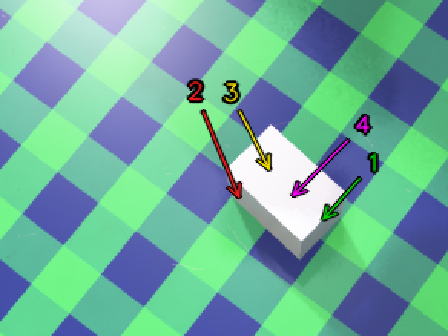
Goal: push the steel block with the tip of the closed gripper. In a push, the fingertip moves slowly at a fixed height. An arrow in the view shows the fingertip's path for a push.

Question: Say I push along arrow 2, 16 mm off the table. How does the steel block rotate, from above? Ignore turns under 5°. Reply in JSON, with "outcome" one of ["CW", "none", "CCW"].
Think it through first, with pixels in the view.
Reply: The push goes from (203, 111) to (238, 196).
In the view, it goes mostly down.
The center of mass is at (286, 195).
The push's line passes left of the center of mass.
Pushing down, left of the center of mass, turns it counterclockwise.
Answer: {"outcome": "CCW"}
